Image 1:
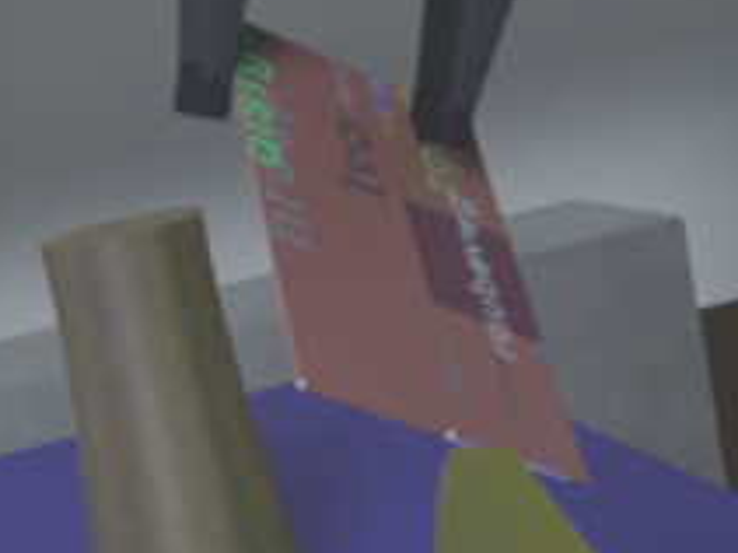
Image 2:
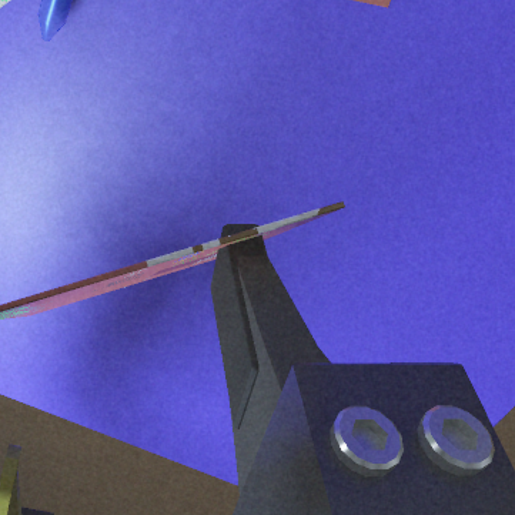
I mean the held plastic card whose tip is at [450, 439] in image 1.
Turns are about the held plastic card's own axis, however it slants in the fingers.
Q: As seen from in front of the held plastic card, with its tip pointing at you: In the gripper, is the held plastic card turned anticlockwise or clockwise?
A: Clockwise
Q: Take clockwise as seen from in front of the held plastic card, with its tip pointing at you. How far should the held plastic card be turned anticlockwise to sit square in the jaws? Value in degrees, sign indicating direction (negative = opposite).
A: +17
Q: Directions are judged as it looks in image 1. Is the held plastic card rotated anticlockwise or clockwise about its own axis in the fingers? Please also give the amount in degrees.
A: 17° clockwise
